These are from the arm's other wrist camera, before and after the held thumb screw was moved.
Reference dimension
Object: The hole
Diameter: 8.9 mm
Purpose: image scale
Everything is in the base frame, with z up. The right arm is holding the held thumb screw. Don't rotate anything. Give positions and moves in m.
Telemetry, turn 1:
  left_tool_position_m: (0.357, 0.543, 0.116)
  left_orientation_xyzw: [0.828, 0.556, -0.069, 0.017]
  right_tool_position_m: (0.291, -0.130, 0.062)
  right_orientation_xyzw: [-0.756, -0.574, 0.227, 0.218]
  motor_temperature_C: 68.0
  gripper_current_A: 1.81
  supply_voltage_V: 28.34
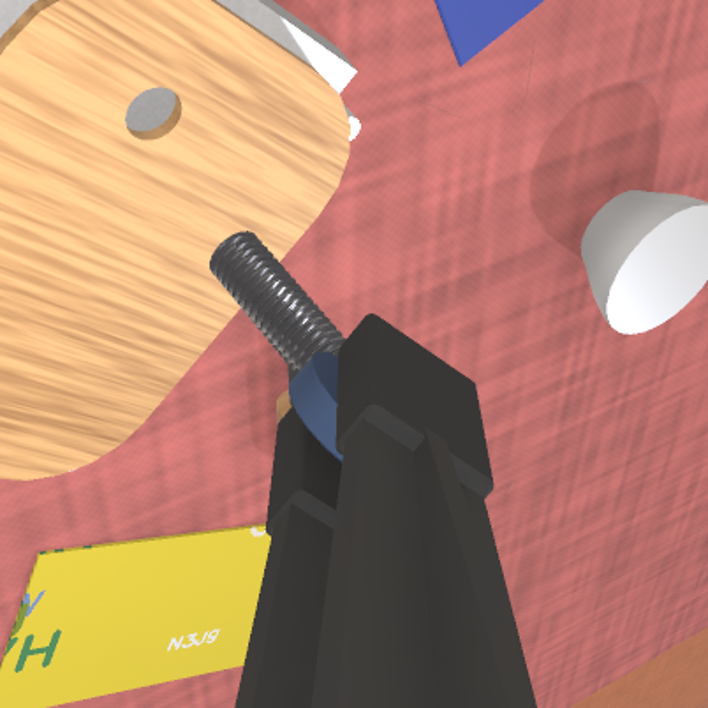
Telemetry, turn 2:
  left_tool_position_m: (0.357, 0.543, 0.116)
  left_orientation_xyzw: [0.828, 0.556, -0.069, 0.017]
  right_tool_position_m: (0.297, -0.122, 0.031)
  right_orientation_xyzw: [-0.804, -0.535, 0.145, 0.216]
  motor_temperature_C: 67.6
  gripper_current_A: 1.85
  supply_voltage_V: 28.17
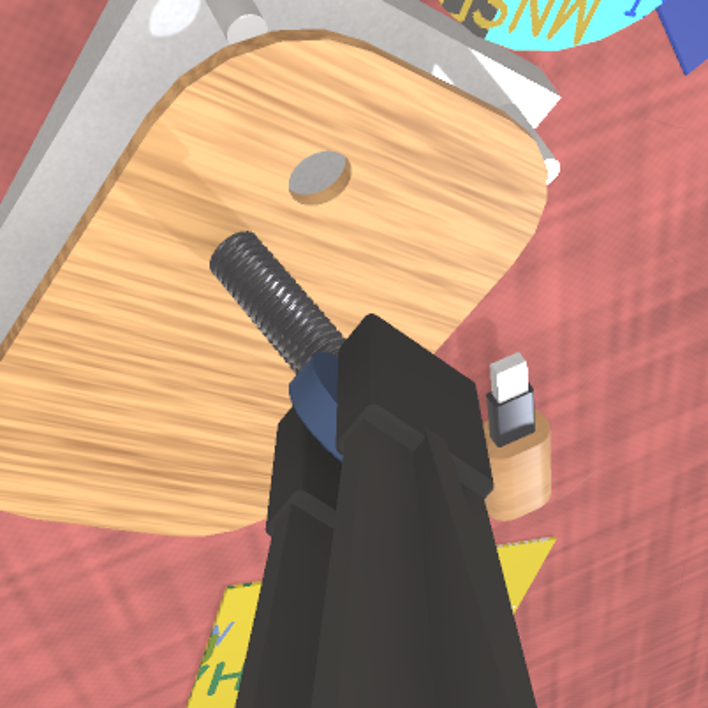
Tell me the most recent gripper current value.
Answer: 1.85 A
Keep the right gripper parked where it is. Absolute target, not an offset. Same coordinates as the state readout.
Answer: (0.297, -0.122, 0.031)
